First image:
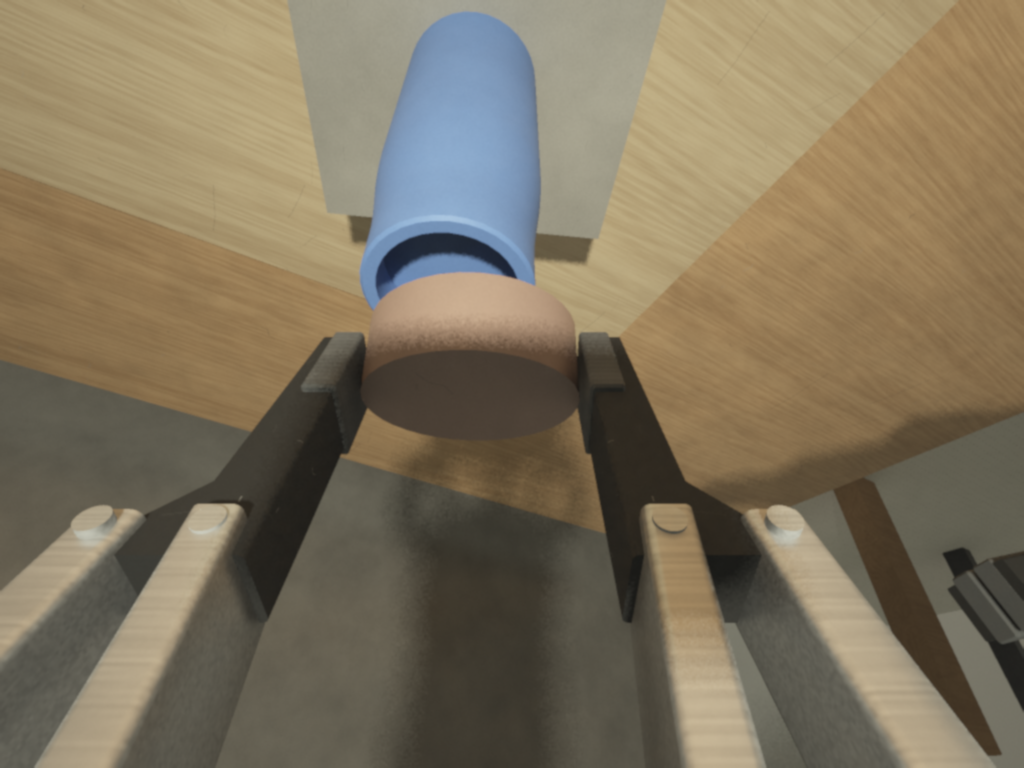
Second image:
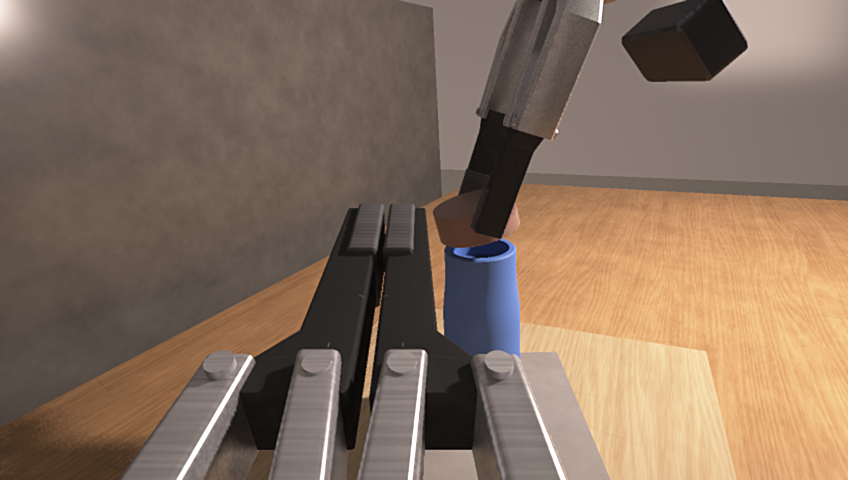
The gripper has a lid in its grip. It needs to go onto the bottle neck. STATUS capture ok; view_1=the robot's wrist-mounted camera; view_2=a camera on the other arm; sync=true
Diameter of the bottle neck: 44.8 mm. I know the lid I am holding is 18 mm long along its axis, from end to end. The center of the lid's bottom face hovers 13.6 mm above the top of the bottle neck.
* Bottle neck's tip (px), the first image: (448, 292)
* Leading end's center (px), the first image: (474, 334)
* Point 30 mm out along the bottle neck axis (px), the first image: (437, 384)
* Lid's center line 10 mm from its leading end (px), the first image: (472, 371)
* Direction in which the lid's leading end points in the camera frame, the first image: [0.00, -0.89, 0.46]
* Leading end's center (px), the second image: (479, 230)
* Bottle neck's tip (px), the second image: (479, 247)
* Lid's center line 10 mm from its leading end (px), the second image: (475, 215)
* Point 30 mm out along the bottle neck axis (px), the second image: (478, 200)
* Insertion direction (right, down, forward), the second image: [0.06, 0.94, 0.33]
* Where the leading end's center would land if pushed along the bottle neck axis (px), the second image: (479, 251)
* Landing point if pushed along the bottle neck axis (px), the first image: (476, 296)
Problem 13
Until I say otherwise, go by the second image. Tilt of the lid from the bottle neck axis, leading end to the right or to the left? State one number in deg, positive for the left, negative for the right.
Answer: -12
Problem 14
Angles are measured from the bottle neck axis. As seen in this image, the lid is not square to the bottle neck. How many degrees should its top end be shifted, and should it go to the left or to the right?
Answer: 12 degrees, to the right
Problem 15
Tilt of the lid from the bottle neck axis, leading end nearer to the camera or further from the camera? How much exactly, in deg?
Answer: 2 degrees further
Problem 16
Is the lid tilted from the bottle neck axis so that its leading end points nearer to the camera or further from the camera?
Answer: Further
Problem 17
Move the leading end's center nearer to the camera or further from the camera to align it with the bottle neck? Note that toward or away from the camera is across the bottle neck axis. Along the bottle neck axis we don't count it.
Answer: Further
